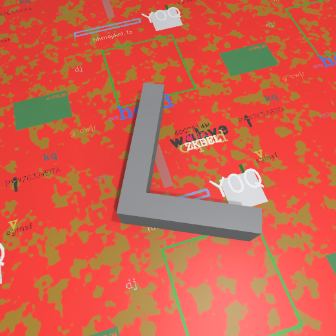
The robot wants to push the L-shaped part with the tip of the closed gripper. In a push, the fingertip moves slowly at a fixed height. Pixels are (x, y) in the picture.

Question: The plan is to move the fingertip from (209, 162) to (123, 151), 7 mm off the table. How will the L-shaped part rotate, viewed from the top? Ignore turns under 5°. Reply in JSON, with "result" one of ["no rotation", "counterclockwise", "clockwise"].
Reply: {"result": "counterclockwise"}

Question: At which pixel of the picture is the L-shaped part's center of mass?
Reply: (165, 177)
